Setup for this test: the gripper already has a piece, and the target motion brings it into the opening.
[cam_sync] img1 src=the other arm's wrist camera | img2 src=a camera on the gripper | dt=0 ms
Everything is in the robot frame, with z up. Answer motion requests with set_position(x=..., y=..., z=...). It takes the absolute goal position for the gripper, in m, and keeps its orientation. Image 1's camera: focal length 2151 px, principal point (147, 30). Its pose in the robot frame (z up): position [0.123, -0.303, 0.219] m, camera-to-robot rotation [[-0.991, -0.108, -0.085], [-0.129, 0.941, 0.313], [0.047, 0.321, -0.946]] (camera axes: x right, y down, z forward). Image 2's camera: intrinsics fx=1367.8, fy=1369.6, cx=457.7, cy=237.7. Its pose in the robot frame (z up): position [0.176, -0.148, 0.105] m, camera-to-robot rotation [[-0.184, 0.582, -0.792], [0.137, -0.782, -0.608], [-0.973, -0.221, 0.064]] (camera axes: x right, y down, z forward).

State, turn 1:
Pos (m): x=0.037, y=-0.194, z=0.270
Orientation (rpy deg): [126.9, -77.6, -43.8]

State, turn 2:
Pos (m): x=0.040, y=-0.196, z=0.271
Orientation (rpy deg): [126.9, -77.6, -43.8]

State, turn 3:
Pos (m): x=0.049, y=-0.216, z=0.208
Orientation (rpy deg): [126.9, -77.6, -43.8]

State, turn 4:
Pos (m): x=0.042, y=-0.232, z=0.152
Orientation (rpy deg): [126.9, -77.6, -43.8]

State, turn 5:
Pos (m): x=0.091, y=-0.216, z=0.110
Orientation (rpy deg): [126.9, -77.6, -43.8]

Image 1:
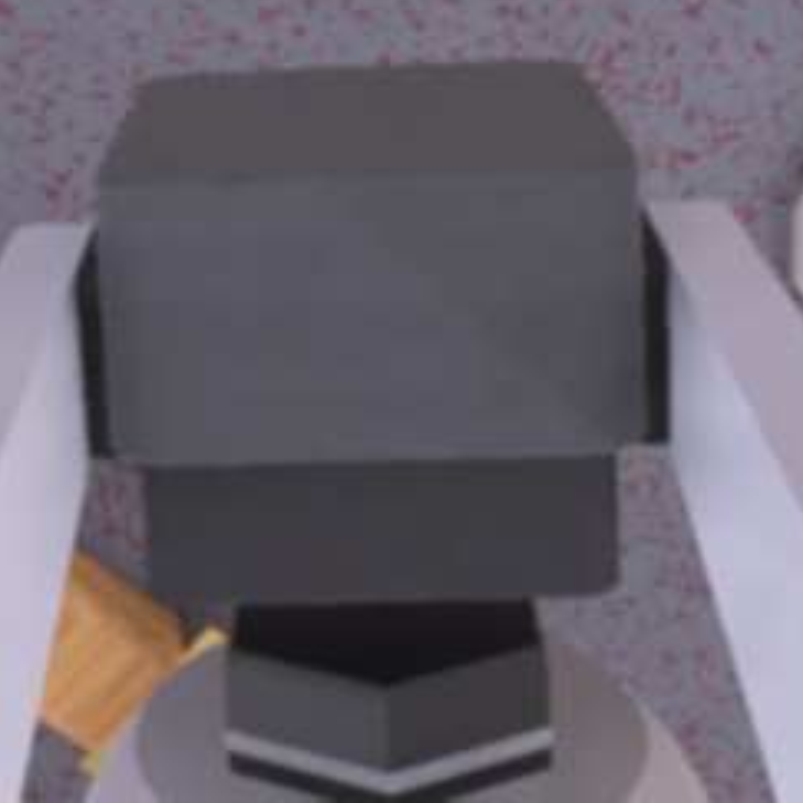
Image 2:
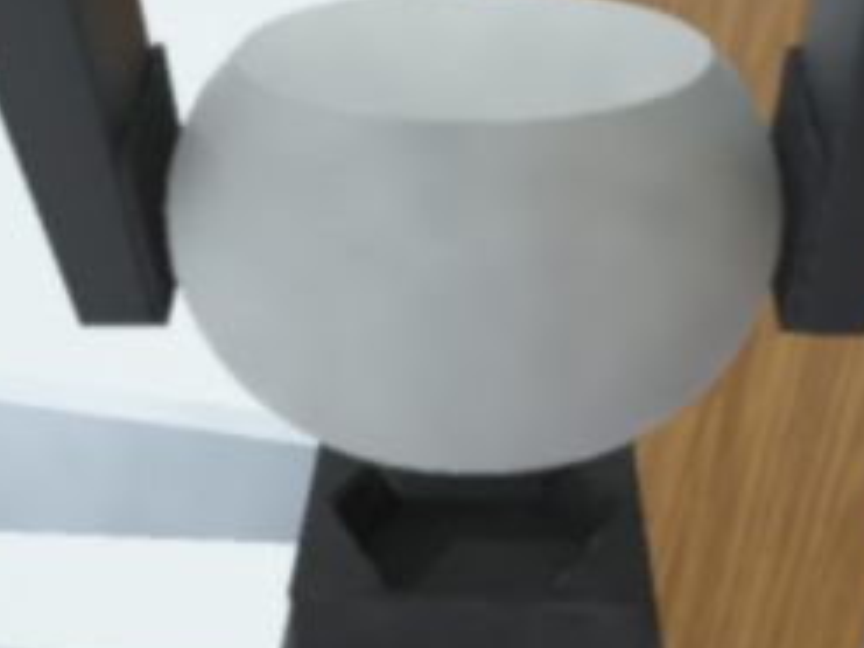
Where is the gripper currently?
x=0.091, y=-0.216, z=0.110
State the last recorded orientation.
[126.9, -77.6, -43.8]
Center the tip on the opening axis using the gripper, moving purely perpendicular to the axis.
set_position(x=0.091, y=-0.216, z=0.110)
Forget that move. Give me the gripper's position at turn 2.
x=0.040, y=-0.196, z=0.271
